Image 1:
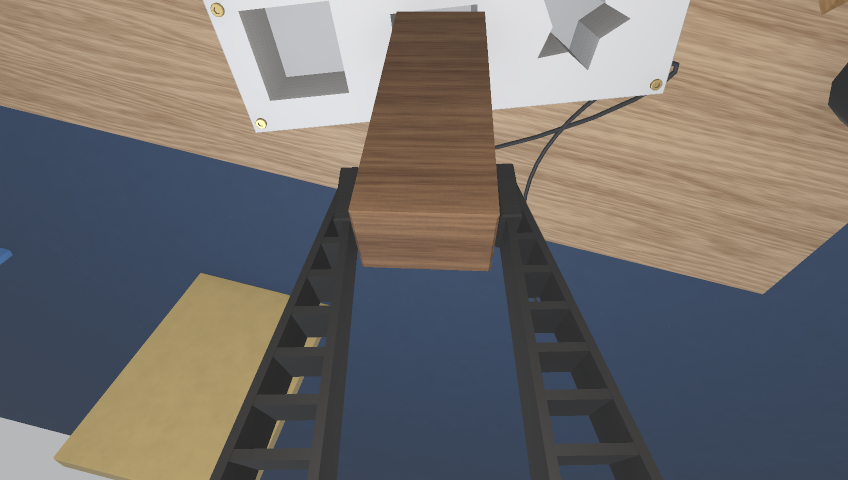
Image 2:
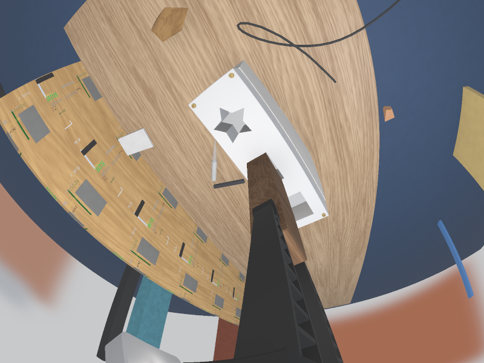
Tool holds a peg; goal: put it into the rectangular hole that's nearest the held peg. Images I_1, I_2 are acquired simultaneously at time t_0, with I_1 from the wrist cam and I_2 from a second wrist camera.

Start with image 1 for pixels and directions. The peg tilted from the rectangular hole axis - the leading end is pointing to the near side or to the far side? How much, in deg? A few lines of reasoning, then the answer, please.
If it were straight, the peg would be seen about 15° from end-on
It's seen about 25° from end-on
Its back end leans 25 - 15 = 10° to the far side, so its leading end points to the near side
=> Near side, 10°

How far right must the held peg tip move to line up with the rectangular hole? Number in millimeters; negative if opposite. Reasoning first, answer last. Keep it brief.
Leading end at (440, 39), rectangular hole at (435, 39)
Gap along the axis ≈ 3.5 mm
Pushed straight in, it lands at (440, 37)
Its miss has a component of 4.6 px right
Scale that way ≈ 2.14 px/mm
Offset = 4.6 / 2.14 = 2.1 mm
=> -2.1

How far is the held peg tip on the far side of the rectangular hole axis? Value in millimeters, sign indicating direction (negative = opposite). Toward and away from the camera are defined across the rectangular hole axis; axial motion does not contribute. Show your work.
Image 1: leading end at (440, 39), rectangular hole at (435, 39)
Image 2: leading end at (264, 170), rectangular hole at (266, 170)
Let g be the gap along the axis, d the offset away from image 1's camera, and s the offset to the right in image 1
s ≈ 2.1 mm
In image 1 it looks 0.1 mm out along the axis: 0.26 g + 0.96 d - 0.02 s = 0.1
In image 2 it looks 0.8 mm out along the axis: 0.47 g - 0.61 d - 0.64 s = 0.8
Solving: g = 3.5 mm, d = -0.8 mm
=> -0.8

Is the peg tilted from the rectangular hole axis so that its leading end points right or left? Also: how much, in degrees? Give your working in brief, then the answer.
Leading end at (440, 39)
50 mm back along its center line: (435, 100)
If it were straight, that would be at (445, 78)
The difference has a component of 12.4 px left
At about 2.66 px/mm, that's 12.4 / 2.66 = 4.7 mm
Its back end leans asin(4.7 / 50) = 5° that way, so its leading end points right
=> Right, 5°

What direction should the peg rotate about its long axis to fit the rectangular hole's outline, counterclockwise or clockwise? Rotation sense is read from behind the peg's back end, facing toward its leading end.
Counterclockwise

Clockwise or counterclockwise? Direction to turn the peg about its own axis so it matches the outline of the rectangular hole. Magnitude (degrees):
Counterclockwise, 4°
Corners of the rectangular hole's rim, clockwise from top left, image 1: (390, 14), (477, 4), (478, 63), (398, 71)
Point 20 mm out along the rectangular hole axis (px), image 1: (437, 53)
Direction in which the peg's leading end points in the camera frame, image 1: [0.06, -0.78, 0.62]
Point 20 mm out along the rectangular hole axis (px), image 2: (264, 178)
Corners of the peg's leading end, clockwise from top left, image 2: (247, 163), (265, 153), (280, 177), (263, 186)
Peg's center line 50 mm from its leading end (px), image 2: (269, 194)
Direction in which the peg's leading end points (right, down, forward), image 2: [0.02, -0.51, 0.86]
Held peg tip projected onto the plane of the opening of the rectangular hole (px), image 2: (264, 169)
